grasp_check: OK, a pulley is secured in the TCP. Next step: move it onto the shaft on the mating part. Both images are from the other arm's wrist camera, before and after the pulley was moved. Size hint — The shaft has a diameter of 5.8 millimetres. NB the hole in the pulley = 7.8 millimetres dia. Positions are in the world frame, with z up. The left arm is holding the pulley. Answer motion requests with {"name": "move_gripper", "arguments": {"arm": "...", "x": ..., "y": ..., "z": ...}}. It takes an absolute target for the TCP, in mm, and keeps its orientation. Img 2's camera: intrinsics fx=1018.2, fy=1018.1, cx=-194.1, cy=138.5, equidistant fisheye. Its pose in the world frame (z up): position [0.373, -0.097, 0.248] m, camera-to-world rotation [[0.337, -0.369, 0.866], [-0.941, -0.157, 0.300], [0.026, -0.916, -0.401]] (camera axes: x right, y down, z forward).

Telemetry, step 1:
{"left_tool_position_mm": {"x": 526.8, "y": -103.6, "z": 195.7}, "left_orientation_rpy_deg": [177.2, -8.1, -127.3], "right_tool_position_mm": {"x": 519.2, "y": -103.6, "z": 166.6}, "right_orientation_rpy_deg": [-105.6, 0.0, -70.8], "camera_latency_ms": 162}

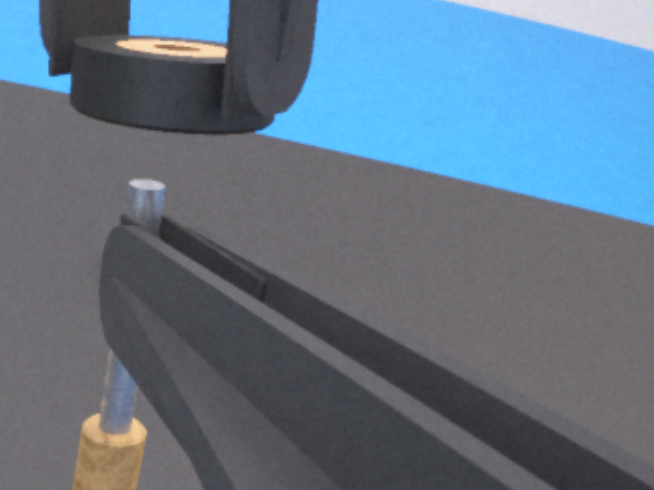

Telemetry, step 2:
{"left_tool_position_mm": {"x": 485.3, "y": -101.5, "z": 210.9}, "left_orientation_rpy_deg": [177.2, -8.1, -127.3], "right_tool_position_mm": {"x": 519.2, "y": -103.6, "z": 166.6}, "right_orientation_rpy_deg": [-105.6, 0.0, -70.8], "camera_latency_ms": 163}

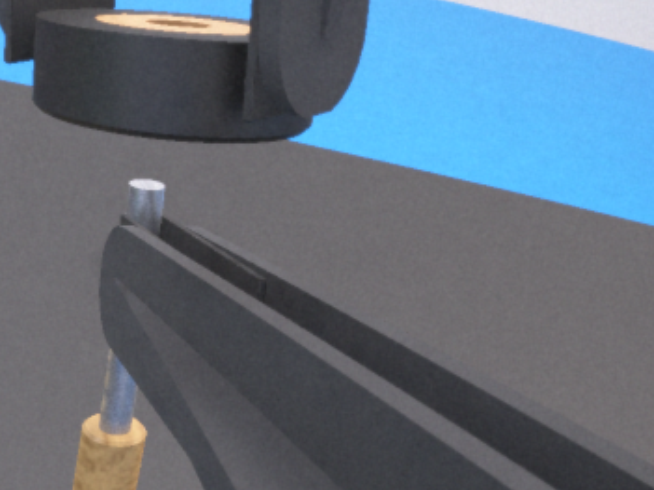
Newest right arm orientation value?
[-105.6, 0.0, -70.8]
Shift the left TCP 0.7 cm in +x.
{"name": "move_gripper", "arguments": {"arm": "left", "x": 492.3, "y": -101.5, "z": 210.9}}
